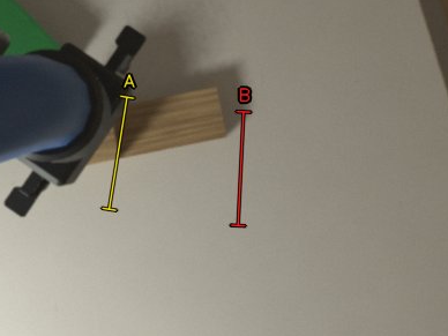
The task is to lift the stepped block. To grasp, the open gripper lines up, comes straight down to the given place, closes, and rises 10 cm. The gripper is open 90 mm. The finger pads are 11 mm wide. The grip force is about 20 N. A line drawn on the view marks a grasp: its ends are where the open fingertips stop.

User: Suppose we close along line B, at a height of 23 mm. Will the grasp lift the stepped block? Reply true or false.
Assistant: false
